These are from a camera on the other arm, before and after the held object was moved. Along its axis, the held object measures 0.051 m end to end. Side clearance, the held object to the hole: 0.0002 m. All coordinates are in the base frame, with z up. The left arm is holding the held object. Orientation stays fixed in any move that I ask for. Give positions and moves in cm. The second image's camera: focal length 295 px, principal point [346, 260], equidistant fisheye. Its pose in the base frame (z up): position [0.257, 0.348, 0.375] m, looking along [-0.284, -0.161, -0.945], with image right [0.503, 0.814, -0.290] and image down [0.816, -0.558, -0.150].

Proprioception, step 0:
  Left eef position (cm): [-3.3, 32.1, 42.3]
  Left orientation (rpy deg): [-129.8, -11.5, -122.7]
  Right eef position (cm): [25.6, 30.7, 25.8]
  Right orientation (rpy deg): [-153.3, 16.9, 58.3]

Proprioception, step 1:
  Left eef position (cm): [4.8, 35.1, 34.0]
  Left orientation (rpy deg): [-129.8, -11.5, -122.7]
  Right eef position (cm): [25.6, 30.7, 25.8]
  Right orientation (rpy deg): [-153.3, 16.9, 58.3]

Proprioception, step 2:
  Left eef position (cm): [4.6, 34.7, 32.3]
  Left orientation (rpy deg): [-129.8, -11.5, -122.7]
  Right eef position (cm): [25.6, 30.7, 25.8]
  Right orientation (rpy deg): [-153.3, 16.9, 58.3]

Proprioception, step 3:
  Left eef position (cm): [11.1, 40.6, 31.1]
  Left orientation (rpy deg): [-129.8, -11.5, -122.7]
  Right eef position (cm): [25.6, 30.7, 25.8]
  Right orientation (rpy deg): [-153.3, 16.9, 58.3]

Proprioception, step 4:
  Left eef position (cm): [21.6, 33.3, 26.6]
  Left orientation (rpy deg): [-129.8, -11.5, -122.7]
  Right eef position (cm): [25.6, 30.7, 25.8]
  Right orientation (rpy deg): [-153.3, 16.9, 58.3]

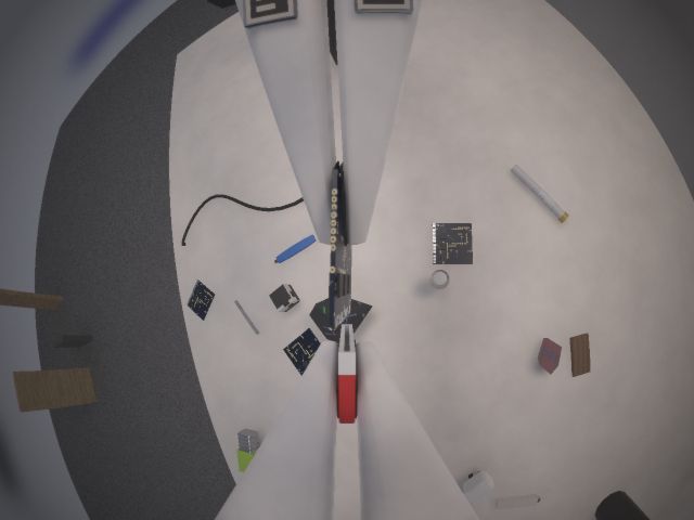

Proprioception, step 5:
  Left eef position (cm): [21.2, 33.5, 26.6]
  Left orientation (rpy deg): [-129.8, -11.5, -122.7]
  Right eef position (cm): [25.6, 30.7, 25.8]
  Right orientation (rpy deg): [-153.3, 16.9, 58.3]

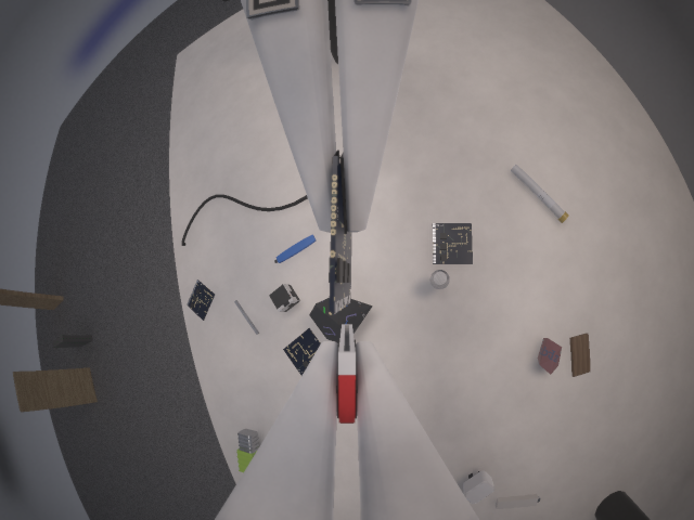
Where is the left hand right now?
[21.2, 33.5, 26.6]
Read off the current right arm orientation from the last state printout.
[-153.3, 16.9, 58.3]
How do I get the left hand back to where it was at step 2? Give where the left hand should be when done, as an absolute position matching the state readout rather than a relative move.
[4.6, 34.7, 32.3]
